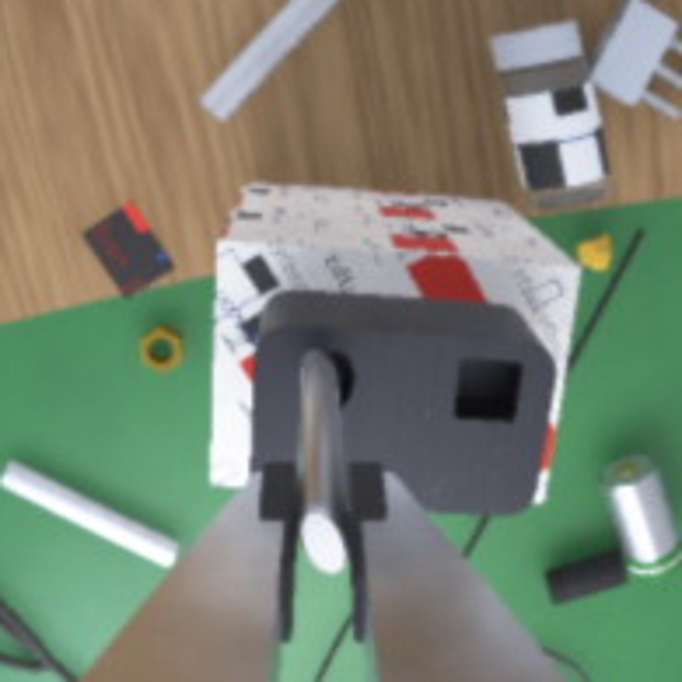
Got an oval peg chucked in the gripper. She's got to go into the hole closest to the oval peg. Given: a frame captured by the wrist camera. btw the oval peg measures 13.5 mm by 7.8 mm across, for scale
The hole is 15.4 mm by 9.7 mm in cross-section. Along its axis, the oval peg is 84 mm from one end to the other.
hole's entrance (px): (334, 380)
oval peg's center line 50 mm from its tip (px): (321, 458)
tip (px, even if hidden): (319, 374)
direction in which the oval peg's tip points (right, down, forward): [-0.01, -0.46, 0.89]
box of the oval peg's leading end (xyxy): [305, 352, 333, 395]

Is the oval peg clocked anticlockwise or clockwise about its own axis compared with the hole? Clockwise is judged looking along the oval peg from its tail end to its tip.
anticlockwise

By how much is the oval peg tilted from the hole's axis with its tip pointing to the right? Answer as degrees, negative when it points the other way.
0
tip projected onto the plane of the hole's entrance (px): (319, 373)

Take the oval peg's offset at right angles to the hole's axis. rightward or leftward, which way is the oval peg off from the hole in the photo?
leftward

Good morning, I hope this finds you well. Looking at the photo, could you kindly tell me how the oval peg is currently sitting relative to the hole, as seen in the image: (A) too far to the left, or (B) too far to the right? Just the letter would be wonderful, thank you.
A

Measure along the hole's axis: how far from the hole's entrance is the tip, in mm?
Hard to tell from this far: roughly 0 to 21 mm. A closer look would settle it.
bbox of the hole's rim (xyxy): [314, 350, 354, 409]

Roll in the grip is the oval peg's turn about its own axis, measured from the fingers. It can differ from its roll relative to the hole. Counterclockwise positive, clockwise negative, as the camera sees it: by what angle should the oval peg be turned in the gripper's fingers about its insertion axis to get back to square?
-20°

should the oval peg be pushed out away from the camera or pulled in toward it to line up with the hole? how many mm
pushed out away from the camera, 2 mm

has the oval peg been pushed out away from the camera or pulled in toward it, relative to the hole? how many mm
pulled in toward the camera, 2 mm
